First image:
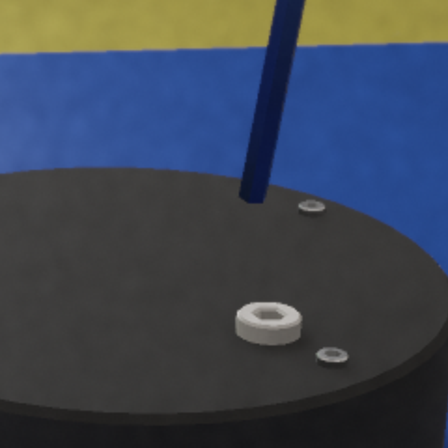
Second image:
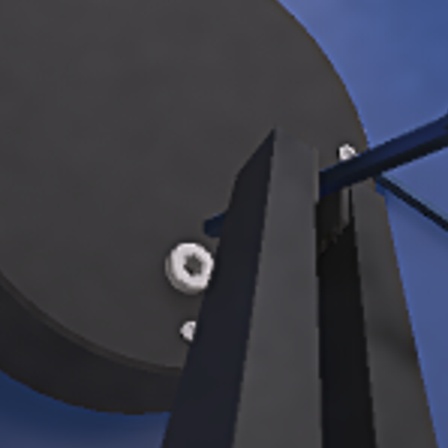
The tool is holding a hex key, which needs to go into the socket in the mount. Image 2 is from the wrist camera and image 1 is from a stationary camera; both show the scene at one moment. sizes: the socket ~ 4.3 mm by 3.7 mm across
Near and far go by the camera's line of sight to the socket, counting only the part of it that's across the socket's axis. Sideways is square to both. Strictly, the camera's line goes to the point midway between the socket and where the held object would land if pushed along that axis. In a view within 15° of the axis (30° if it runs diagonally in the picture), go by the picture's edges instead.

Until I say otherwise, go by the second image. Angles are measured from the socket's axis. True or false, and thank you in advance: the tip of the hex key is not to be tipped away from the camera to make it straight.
True
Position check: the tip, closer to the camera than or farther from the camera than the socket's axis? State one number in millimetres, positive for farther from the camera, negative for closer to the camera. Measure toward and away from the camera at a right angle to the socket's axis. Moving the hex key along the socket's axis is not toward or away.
-4.9
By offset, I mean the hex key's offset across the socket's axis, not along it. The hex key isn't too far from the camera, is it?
No, it isn't.
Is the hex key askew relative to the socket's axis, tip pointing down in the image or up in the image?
Up
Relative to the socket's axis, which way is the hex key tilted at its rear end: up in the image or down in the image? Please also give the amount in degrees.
7° down
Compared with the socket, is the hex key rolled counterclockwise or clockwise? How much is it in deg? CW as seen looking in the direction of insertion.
Can't tell exactly from this view: probably between 13° clockwise and 27° counterclockwise. A closer look or another angle would help.
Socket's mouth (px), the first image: (269, 313)
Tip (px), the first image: (252, 197)
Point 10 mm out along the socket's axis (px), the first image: (273, 246)
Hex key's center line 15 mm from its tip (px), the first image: (270, 101)
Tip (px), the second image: (212, 228)
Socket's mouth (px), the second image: (194, 265)
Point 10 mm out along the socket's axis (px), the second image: (218, 245)
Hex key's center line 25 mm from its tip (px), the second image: (274, 202)
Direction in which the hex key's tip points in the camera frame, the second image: [-0.46, 0.33, 0.83]
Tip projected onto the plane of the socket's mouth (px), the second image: (166, 266)
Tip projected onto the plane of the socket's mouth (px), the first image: (244, 325)
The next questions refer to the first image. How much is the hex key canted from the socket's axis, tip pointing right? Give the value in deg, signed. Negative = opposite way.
-6
